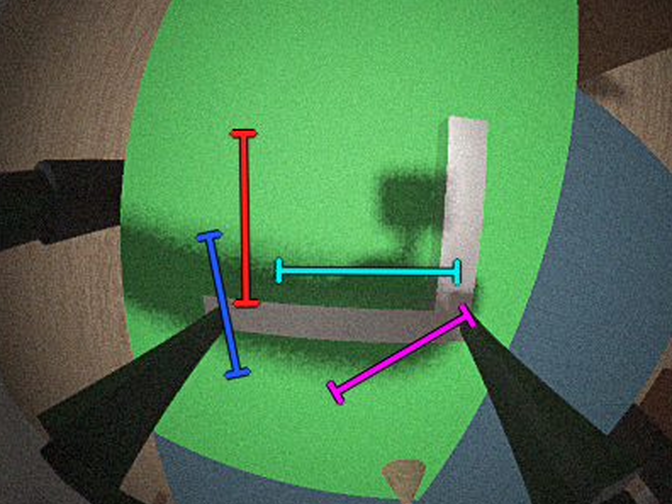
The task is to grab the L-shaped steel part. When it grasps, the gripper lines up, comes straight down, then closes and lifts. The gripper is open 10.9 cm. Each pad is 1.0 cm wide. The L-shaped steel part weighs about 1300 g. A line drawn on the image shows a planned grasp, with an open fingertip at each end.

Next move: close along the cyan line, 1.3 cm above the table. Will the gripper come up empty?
Yes
